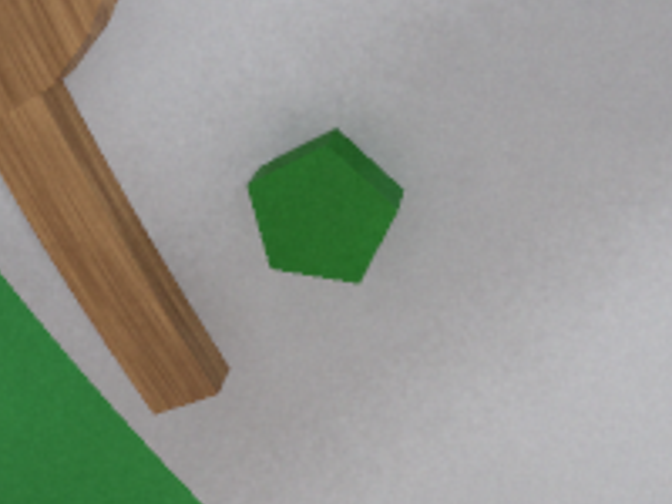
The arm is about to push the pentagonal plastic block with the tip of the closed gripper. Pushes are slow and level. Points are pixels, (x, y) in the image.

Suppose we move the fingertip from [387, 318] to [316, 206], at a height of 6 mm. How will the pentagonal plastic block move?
It slides along with almost no turn.
